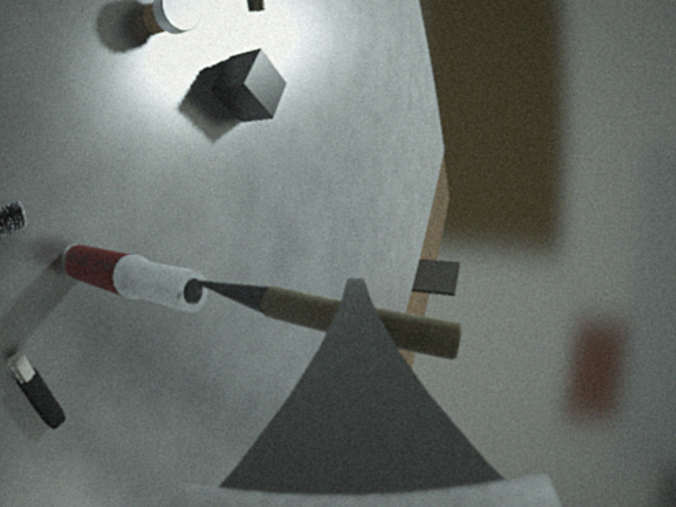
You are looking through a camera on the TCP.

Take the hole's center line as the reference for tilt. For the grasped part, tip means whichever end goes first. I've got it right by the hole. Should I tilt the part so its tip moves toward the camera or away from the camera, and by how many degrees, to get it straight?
Tip away from the camera, 4.6°
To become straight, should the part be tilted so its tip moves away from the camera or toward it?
It should be tilted so its tip moves away from the camera.
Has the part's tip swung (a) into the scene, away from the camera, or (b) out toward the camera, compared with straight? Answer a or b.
b
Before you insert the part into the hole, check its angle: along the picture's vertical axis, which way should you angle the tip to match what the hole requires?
Down
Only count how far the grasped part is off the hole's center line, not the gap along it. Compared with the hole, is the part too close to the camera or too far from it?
Too close
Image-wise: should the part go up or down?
Down
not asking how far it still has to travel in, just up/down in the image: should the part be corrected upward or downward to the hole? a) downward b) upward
a
